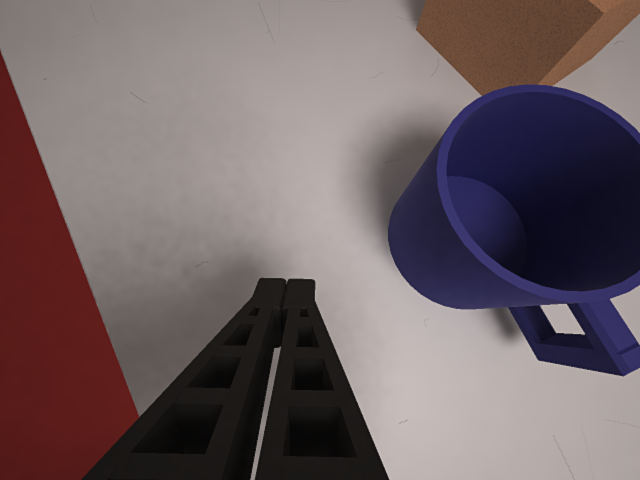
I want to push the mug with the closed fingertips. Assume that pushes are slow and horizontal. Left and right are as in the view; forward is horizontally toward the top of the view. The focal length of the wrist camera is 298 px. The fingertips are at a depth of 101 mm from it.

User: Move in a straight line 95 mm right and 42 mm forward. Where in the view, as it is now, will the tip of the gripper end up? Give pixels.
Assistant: (539, 186)

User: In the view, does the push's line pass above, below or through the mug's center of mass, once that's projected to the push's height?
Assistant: Above it

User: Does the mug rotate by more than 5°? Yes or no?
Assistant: Yes
